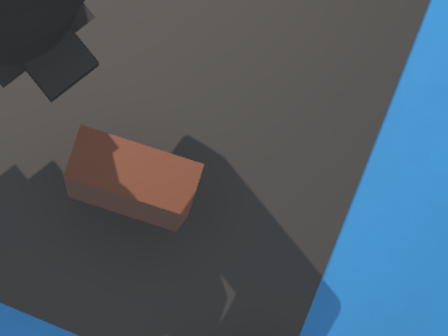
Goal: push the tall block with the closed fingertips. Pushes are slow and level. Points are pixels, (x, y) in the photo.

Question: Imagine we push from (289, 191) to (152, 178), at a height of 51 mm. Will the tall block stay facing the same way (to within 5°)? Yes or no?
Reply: Yes
